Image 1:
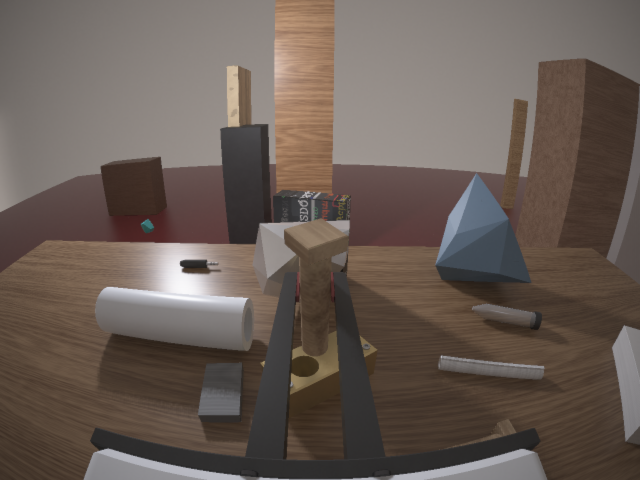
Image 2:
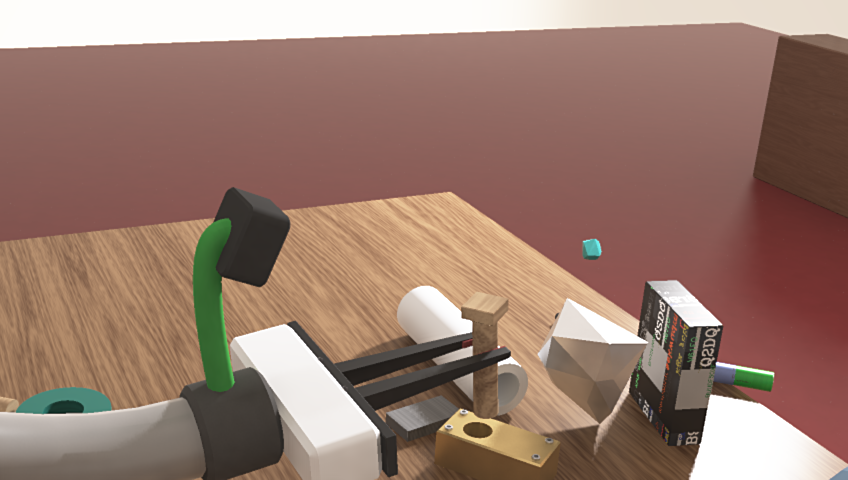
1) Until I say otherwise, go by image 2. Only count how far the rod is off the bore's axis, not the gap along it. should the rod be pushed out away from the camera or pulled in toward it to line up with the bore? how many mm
pushed out away from the camera, 5.5 mm

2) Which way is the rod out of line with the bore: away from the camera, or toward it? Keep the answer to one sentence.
It is out of line toward the camera.

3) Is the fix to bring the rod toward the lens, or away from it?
Away from the lens, 5.5 mm.

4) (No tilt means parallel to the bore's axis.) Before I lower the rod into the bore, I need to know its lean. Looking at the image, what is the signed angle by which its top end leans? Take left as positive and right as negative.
5°

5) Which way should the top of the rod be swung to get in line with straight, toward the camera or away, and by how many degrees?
Away from the camera, 3°

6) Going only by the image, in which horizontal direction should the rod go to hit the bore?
Leftward

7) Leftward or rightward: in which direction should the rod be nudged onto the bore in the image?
Leftward

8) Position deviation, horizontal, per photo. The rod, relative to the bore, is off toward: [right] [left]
Right
